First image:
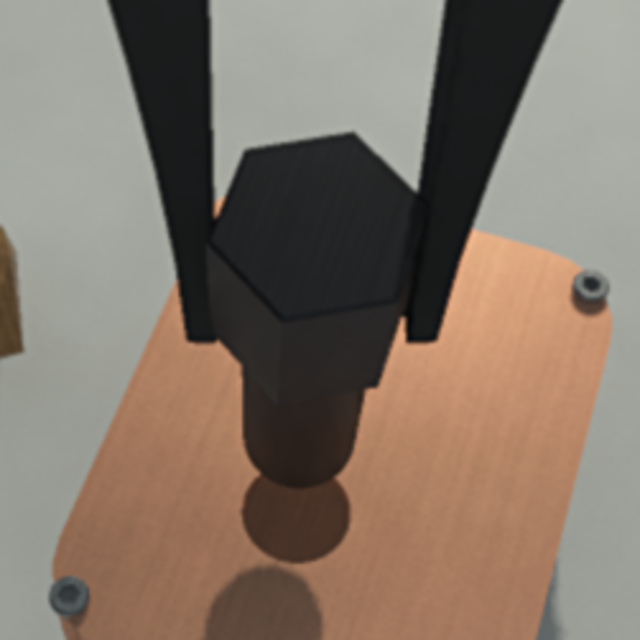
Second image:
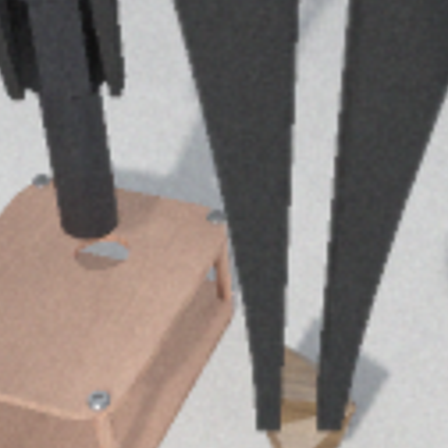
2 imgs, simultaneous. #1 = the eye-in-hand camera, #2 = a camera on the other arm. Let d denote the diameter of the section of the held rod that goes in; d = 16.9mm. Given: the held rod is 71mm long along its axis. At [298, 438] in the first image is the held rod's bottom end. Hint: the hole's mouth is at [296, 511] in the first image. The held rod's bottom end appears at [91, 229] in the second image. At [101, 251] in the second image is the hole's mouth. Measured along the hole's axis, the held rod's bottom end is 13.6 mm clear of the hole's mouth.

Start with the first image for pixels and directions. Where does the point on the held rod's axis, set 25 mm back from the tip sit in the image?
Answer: [304, 378]

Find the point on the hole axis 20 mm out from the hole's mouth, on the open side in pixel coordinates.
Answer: [300, 456]

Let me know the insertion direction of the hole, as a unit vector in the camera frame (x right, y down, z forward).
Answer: [0.00, 0.54, 0.84]

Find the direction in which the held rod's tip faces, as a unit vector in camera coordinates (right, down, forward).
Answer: [0.00, 0.43, 0.90]

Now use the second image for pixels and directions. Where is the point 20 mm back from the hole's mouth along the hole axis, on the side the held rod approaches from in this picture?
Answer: [90, 198]

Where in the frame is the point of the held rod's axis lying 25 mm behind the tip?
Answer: [78, 151]

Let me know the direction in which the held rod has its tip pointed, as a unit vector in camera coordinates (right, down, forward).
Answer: [0.05, 0.77, 0.63]

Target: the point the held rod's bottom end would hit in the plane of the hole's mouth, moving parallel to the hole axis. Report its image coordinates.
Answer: [98, 264]

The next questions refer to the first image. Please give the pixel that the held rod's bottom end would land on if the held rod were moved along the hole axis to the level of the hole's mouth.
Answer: [295, 476]

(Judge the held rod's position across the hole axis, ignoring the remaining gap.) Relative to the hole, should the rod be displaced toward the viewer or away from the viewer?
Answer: Toward the viewer

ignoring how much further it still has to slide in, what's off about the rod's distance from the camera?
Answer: it's too far

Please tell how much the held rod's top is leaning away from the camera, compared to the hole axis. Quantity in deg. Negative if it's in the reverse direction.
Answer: -7

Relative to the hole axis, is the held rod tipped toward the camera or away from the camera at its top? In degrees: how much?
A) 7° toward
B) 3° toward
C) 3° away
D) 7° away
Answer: A

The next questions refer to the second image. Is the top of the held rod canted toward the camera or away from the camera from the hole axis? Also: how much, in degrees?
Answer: 7° away

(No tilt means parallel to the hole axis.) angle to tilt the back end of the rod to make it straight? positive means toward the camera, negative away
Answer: +7°
